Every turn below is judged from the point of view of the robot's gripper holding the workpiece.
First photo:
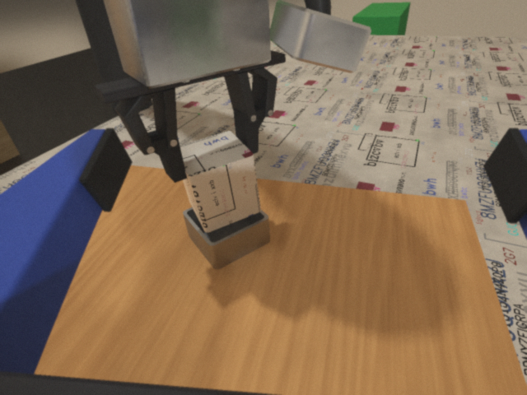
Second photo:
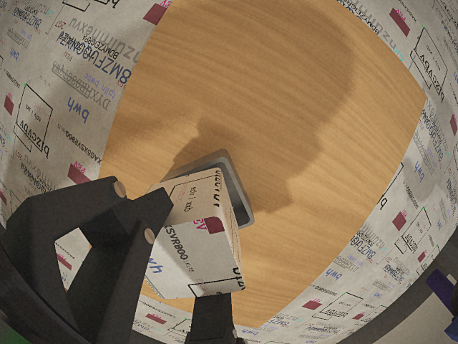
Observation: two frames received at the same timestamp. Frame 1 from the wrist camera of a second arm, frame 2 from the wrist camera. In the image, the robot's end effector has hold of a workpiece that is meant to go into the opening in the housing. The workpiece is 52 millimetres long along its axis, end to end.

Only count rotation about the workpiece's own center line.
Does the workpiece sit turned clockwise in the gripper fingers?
yes
